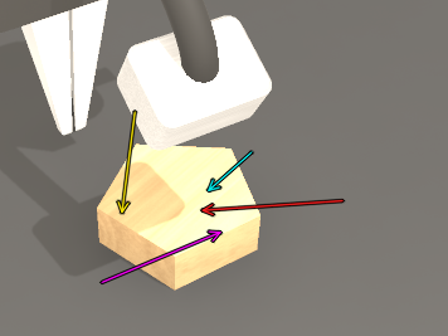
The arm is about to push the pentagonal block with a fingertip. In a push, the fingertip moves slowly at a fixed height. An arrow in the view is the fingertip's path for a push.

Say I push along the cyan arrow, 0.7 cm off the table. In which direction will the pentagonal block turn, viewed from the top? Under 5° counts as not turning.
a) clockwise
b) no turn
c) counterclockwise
b
